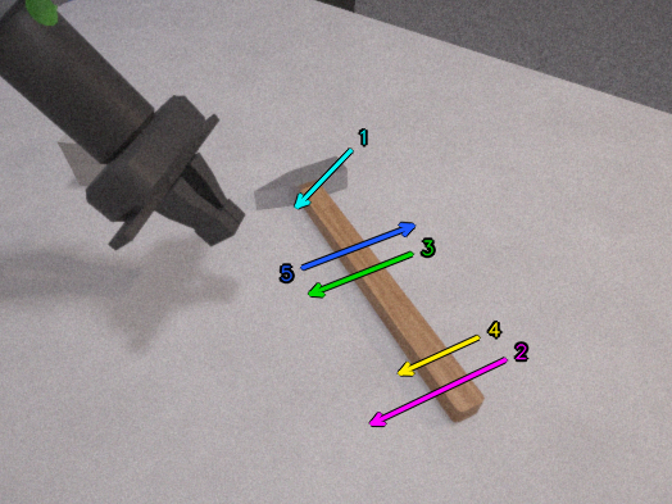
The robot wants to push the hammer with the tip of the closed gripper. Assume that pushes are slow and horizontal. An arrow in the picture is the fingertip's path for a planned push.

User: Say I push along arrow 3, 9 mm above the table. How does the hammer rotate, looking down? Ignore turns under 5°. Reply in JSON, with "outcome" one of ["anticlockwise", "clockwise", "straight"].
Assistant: {"outcome": "clockwise"}
